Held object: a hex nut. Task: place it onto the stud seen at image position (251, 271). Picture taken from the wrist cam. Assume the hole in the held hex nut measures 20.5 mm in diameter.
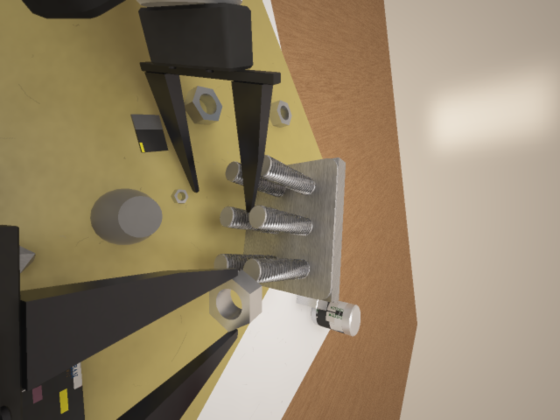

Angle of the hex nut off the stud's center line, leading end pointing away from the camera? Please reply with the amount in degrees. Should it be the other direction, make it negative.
12
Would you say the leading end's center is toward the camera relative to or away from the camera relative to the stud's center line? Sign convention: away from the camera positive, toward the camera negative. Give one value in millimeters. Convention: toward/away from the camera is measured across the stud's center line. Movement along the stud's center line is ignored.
-1.0
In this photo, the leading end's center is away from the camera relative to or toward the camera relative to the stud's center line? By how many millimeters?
Toward, 1.0 mm
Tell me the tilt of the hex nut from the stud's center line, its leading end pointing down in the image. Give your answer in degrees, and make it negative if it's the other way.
-14
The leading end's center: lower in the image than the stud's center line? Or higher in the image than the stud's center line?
Lower
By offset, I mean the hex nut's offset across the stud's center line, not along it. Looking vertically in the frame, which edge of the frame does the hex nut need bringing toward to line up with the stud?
The top edge
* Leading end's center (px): (242, 295)
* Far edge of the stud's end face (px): (243, 272)
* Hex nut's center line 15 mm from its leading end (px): (230, 303)
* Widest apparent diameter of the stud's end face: 24 px
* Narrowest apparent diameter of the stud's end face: 17 px
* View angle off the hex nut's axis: 37°
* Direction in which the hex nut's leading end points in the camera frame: [0.40, -0.02, 0.92]
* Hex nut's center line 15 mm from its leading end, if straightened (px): (226, 297)
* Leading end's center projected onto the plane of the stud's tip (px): (253, 293)
